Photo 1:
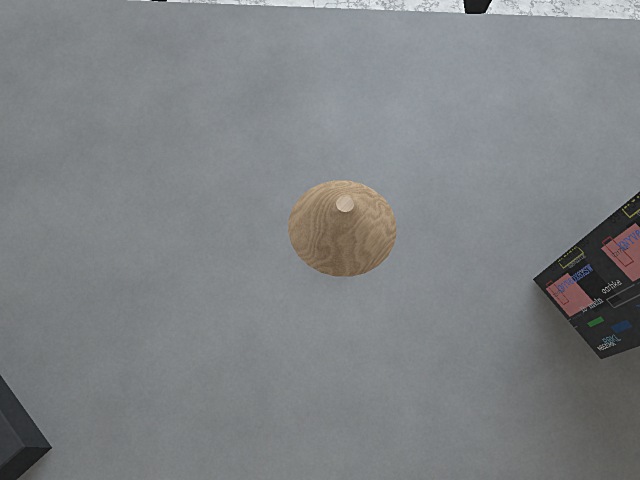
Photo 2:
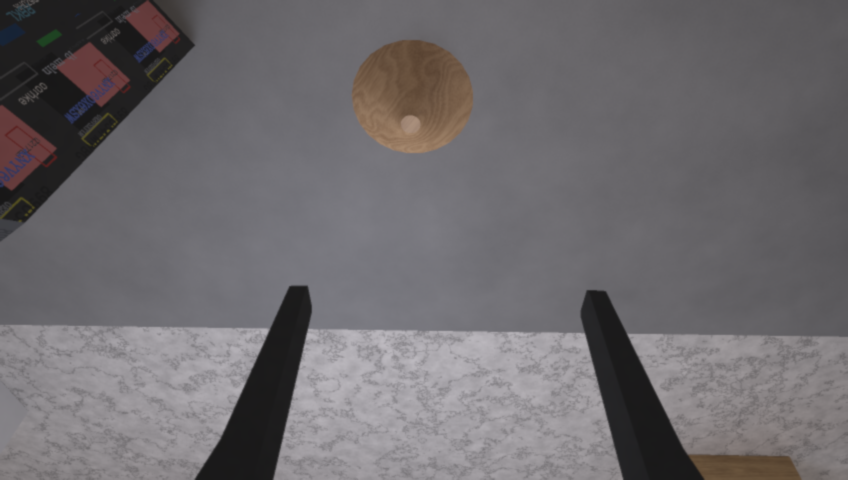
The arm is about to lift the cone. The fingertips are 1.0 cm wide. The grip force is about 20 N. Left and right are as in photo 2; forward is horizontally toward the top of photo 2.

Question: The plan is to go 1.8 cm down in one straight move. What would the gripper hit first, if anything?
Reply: Nothing
